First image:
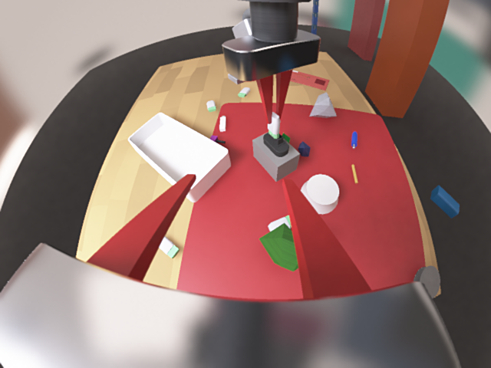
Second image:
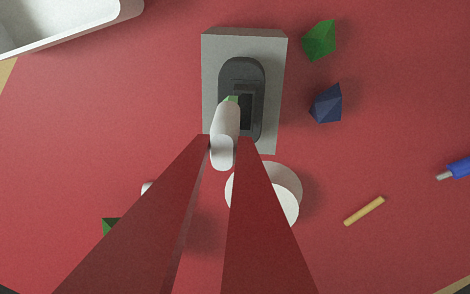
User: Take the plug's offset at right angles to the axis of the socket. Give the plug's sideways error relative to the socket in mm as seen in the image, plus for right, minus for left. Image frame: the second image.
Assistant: -6.3 mm

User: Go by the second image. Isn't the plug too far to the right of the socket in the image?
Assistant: No

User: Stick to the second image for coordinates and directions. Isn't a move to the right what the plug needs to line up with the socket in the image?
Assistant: Yes
